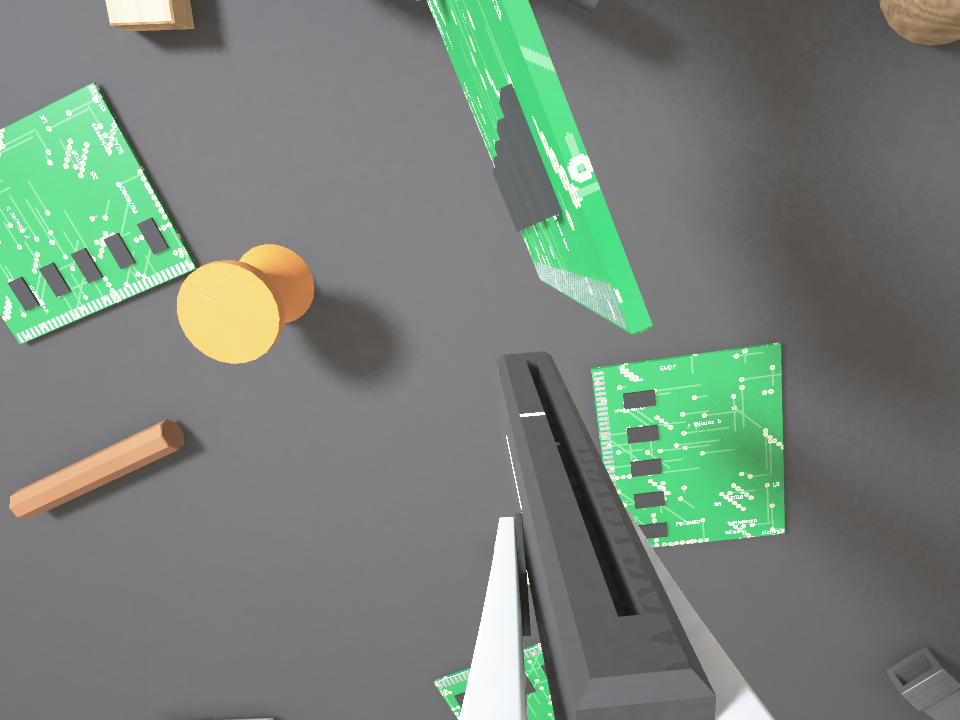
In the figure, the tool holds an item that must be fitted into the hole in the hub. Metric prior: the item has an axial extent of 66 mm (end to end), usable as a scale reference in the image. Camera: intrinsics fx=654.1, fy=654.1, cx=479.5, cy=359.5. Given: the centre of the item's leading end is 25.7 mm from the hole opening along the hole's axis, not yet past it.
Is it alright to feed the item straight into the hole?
No. Swing the item's tail end 20 deg right and 7 deg toward the camera, pivoting on its leading end. Move the item 2 mm left and 9 mm away from the camera. Then slide it straight in.
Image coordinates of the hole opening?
(563, 440)
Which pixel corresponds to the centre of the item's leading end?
(571, 293)
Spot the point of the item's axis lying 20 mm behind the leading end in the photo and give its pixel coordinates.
(512, 145)
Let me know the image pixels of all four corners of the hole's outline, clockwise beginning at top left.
(526, 361), (538, 360), (642, 609), (616, 611)
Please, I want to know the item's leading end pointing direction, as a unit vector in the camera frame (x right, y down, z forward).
[0.39, 0.91, 0.15]
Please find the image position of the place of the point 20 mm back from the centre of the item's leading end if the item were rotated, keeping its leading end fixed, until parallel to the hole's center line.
(566, 130)
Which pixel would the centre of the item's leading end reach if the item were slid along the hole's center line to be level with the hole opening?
(576, 469)
